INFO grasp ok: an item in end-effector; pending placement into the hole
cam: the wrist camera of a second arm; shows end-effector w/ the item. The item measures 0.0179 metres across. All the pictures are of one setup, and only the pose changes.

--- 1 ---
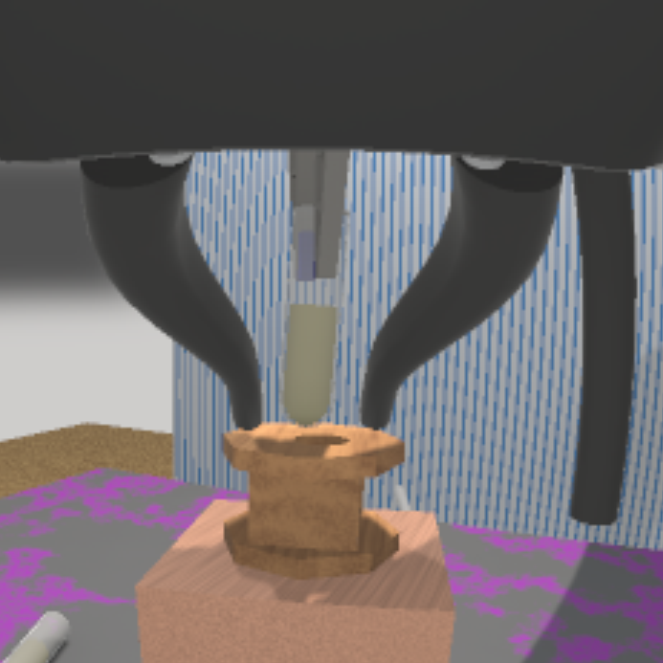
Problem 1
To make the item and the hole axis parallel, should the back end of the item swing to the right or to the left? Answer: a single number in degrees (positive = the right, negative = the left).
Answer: -3

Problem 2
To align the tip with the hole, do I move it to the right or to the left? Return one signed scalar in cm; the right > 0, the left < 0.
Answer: +0.57

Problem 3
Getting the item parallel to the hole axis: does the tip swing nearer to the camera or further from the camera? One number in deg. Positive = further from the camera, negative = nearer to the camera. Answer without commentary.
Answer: +1

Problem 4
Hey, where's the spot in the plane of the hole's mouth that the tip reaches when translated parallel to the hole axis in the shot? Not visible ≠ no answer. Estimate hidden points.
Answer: (304, 441)

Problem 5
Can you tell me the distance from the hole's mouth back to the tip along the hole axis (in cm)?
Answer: 0.48 cm

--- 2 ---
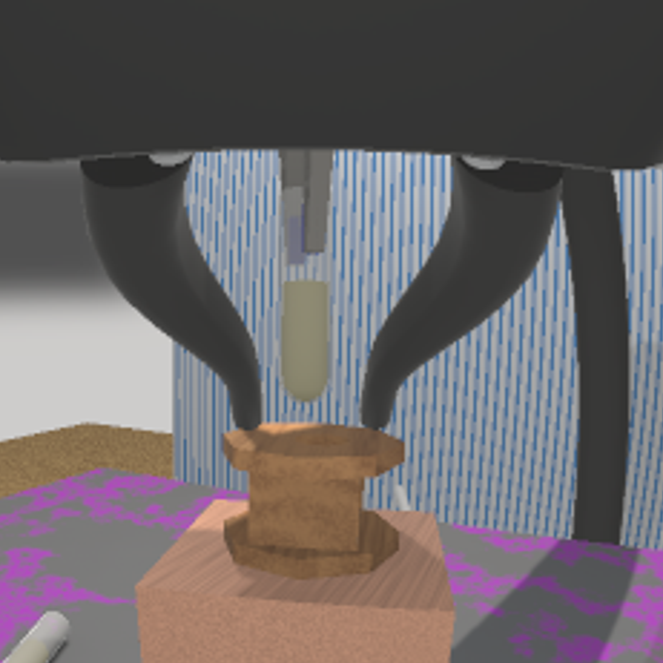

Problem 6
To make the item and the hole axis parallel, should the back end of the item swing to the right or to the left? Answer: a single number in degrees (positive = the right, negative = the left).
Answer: +1

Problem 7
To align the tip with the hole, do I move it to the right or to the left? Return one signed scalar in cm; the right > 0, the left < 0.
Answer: +0.57

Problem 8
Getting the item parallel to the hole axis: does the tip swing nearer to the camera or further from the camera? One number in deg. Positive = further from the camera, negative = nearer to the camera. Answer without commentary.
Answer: +5

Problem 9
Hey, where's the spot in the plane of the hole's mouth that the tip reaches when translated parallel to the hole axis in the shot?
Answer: (304, 440)

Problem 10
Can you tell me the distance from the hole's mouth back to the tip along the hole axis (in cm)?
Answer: 1.21 cm

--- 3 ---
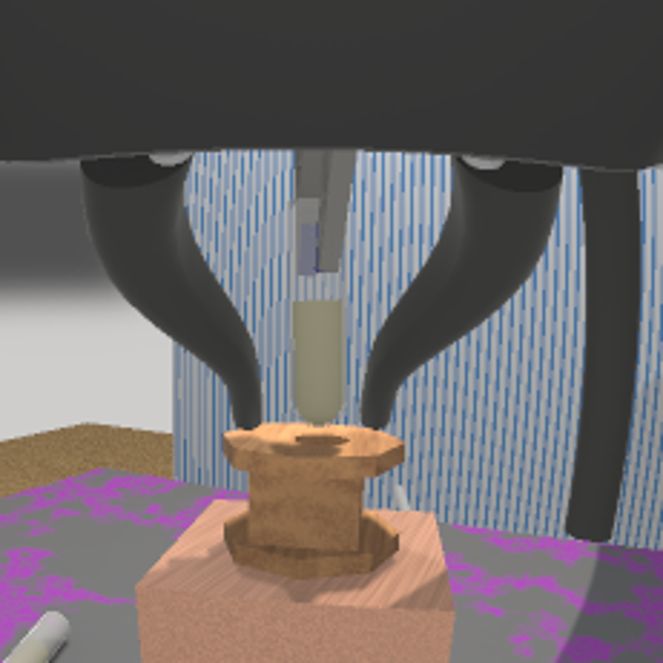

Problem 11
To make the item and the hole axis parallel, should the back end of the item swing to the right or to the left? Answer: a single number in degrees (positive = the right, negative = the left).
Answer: +2

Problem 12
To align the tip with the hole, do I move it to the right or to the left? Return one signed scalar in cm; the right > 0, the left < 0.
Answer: +0.09

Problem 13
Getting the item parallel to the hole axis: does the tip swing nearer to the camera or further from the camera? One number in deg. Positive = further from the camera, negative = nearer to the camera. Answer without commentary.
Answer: 0

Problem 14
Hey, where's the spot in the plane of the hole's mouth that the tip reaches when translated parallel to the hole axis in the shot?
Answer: (318, 446)

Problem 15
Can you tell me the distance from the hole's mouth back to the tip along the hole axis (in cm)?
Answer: 0.62 cm

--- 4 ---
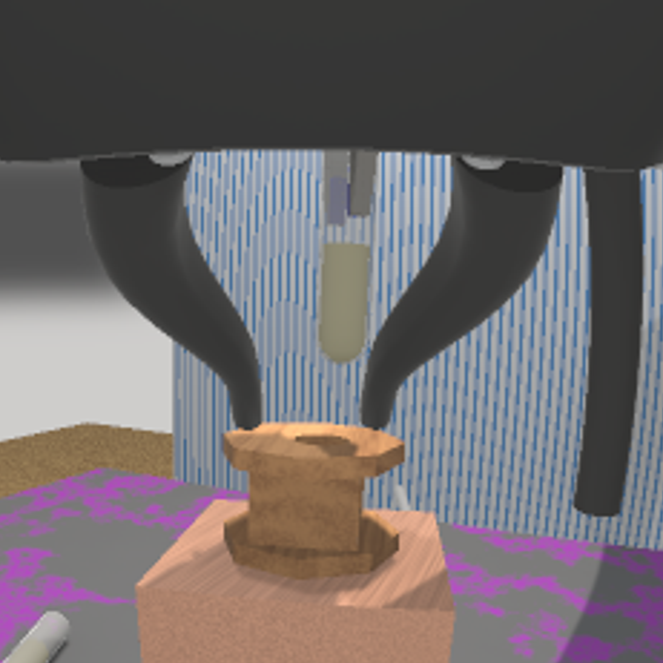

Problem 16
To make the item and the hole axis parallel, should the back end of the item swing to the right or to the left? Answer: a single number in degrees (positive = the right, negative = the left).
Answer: -1

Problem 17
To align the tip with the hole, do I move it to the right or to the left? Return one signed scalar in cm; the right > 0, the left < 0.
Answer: -0.54

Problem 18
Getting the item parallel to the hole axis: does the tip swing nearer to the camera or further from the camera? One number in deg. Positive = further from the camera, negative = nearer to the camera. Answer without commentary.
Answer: 0

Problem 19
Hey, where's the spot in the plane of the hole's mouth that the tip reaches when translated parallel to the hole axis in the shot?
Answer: (338, 439)

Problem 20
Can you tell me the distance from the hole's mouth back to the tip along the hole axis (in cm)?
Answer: 2.48 cm
